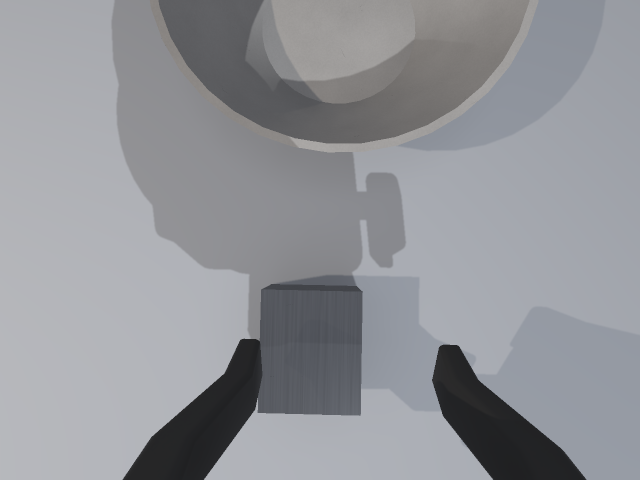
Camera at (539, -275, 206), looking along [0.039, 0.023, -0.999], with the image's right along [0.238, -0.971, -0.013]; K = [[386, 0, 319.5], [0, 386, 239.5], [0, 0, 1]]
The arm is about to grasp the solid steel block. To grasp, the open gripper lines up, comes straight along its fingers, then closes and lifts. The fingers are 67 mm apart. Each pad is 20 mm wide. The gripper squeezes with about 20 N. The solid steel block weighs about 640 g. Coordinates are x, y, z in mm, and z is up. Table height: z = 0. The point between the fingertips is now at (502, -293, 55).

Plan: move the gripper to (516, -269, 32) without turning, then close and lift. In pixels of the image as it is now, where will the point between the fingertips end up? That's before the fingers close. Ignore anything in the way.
(299, 304)

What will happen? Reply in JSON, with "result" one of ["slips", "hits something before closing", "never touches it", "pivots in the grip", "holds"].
{"result": "holds"}

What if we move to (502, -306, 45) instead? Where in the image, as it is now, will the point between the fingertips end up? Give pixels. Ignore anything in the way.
(377, 363)
